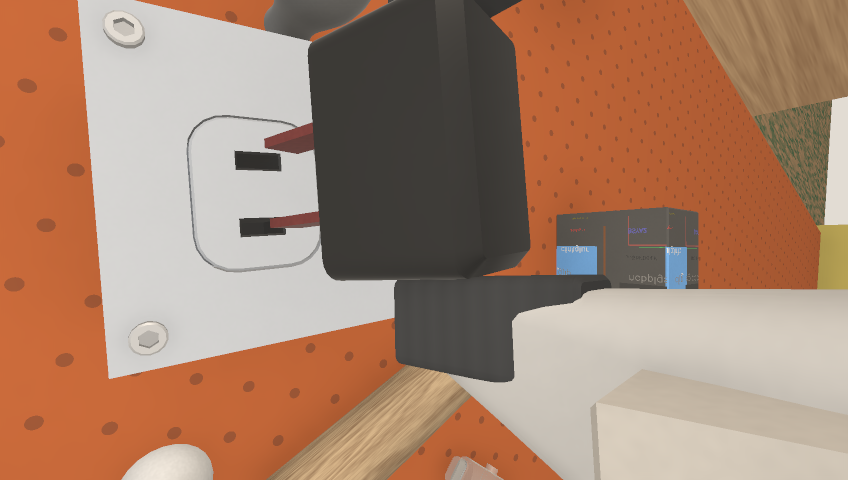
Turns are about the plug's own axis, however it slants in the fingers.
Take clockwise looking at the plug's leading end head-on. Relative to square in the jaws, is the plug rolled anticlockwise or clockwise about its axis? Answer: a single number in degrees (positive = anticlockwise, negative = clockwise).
-5

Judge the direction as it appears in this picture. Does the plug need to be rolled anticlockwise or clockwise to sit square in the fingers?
Clockwise

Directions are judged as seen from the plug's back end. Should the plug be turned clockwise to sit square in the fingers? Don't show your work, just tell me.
Yes

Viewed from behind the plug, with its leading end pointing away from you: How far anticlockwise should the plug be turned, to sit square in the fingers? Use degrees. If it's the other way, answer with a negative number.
-5
